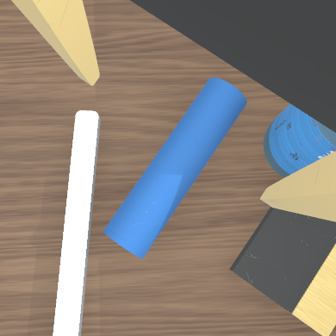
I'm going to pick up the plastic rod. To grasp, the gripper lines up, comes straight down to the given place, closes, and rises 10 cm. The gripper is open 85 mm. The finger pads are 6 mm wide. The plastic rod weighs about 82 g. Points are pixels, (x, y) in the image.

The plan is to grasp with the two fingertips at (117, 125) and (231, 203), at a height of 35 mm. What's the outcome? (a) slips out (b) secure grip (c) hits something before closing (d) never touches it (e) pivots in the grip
d
